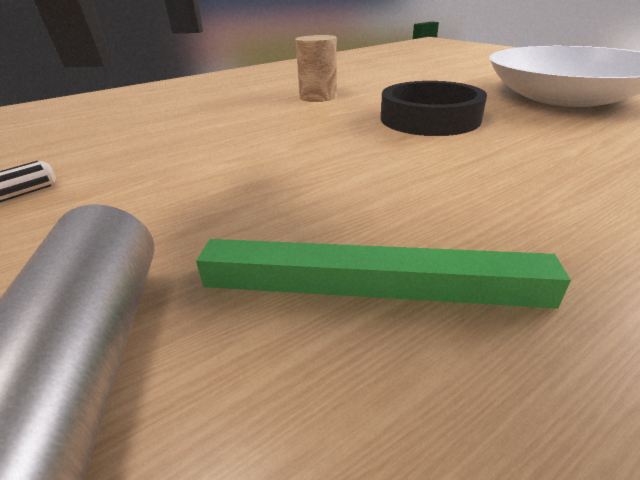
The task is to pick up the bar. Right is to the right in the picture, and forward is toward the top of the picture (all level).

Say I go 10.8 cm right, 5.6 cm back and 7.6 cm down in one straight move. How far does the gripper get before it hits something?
All the way
